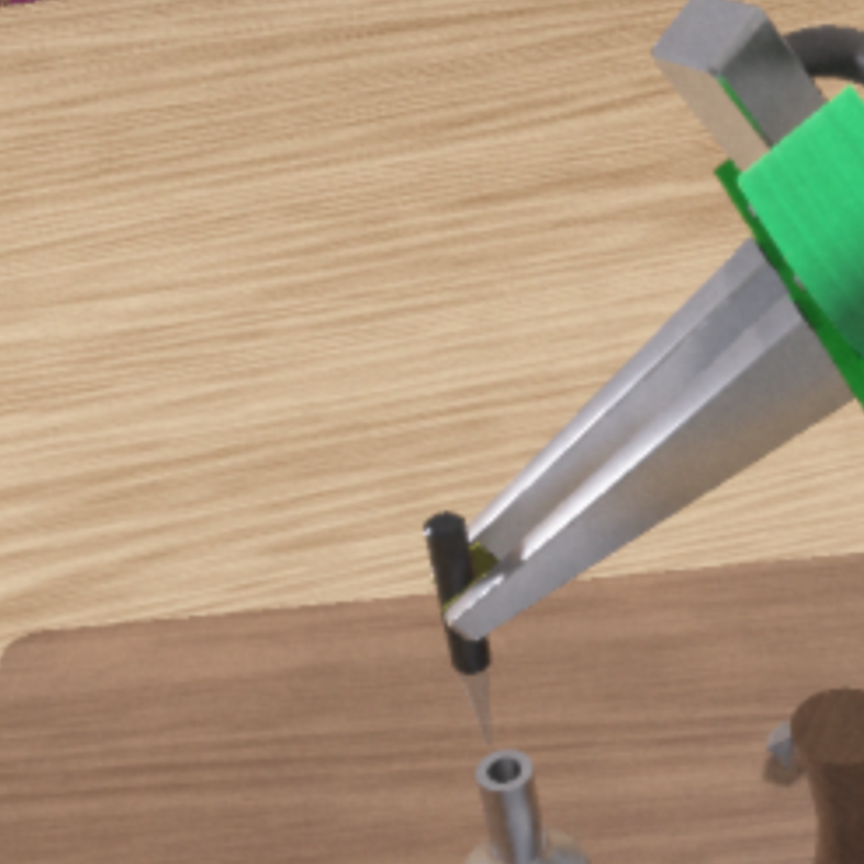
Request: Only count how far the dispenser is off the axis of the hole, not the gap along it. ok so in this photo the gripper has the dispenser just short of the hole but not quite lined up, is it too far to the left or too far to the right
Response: too far to the left
